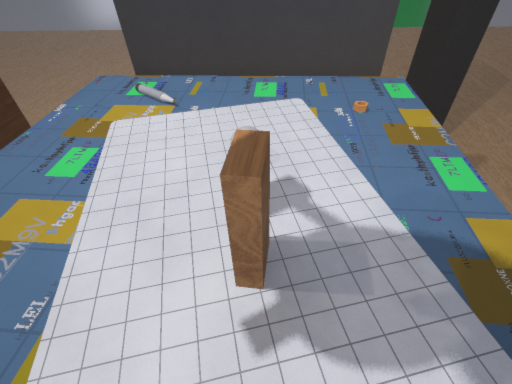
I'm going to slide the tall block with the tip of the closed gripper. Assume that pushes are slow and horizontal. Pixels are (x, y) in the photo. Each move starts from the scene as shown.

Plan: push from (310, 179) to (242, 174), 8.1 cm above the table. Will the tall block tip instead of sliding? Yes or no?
Yes

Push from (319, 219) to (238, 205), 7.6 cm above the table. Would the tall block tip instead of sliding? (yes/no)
yes
